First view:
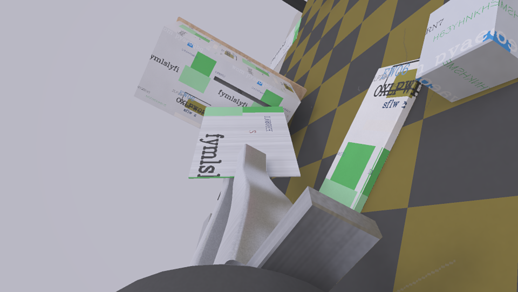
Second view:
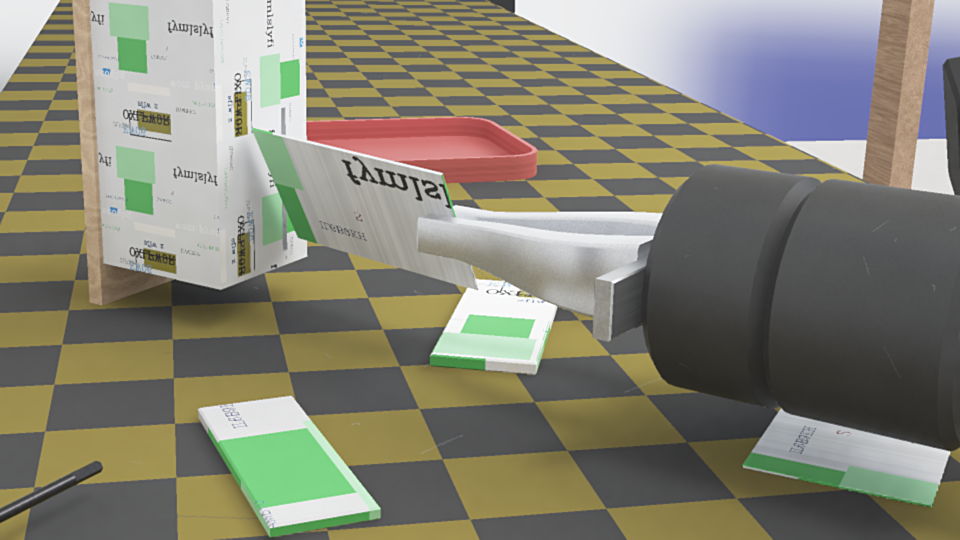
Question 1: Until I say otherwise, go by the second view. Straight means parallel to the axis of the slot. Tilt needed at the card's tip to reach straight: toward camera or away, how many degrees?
Toward, 4°
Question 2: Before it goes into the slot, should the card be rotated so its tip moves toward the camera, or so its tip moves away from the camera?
It should be rotated so its tip moves toward the camera.
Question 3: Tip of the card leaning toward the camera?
No
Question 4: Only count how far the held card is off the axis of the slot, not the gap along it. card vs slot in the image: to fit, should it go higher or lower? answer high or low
high
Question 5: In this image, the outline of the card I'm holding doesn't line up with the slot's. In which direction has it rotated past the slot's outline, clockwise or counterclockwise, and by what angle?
Counterclockwise, 29°.
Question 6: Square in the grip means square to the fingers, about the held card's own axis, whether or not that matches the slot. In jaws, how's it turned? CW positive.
-30°
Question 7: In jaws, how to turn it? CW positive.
+30°
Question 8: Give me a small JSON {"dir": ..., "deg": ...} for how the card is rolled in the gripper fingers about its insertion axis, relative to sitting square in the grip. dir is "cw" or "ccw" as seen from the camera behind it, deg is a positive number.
{"dir": "ccw", "deg": 30}
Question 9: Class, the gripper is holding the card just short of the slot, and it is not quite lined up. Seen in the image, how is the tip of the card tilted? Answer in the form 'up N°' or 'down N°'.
up 4°
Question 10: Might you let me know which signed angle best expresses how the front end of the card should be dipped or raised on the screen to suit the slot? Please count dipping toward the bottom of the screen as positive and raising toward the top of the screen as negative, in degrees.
+4°
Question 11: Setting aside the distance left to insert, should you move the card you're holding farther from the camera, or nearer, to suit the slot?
Farther
